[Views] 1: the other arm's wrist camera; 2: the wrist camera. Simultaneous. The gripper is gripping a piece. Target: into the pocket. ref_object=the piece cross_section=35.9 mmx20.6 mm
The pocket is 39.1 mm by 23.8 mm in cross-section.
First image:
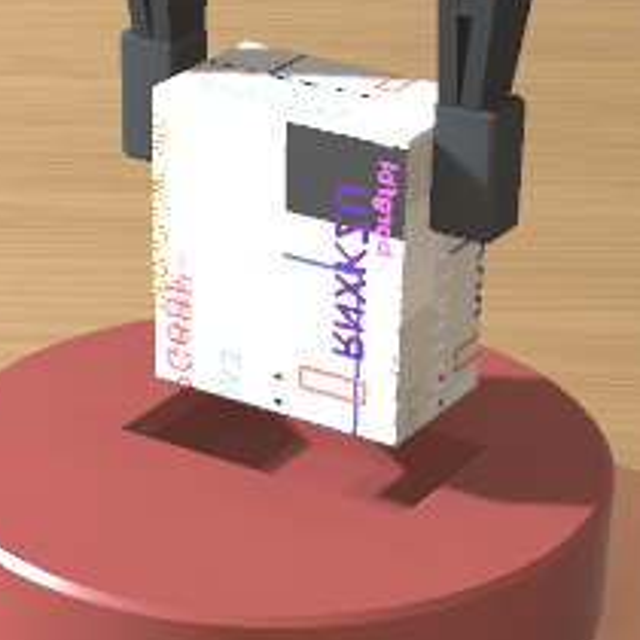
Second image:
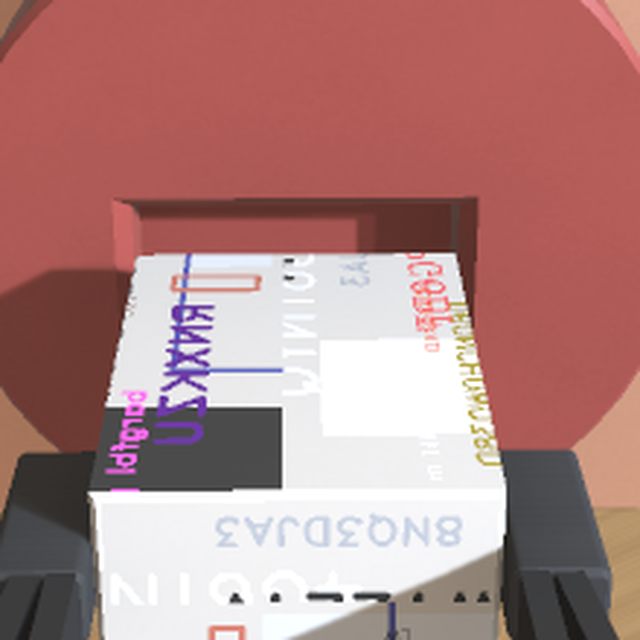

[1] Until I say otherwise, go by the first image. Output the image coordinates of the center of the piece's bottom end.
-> (315, 384)
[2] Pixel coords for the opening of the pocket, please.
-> (316, 430)
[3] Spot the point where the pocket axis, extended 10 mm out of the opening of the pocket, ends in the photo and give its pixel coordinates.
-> (318, 360)
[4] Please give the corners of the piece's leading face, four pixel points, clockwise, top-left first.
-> (162, 379), (243, 327), (469, 390), (393, 447)
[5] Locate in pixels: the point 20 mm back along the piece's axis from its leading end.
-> (318, 239)
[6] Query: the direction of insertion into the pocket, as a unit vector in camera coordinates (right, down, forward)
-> [-0.01, 0.84, 0.54]
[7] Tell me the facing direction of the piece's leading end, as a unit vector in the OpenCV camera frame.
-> [-0.01, 0.84, 0.54]
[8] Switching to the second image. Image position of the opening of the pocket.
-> (296, 300)
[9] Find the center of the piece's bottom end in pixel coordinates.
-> (296, 329)
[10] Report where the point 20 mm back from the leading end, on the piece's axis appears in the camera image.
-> (297, 444)
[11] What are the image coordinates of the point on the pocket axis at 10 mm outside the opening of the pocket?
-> (296, 349)
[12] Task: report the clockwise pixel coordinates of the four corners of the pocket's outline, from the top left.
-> (129, 214), (461, 212), (454, 382), (138, 383)
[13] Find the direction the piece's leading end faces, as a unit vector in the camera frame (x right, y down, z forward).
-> [0.00, -0.33, 0.94]
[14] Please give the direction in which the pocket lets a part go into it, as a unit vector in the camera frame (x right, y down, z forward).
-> [0.00, -0.33, 0.94]
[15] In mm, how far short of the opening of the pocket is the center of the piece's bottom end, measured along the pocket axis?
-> 6.7 mm
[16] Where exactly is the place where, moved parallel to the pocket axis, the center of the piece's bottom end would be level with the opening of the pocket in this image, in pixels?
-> (296, 296)
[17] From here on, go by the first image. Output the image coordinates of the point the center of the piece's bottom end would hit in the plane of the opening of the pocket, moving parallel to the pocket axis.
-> (314, 431)
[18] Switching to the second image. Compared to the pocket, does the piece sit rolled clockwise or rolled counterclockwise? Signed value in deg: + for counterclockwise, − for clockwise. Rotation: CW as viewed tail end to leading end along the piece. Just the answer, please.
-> 0
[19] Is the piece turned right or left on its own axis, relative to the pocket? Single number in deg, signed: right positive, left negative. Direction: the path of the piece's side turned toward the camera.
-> 0
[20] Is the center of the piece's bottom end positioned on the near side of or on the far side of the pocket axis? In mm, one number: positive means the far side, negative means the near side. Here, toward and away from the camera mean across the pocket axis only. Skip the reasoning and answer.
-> -0.5
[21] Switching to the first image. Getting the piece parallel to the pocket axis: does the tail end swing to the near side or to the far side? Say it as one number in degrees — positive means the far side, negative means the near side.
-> 0
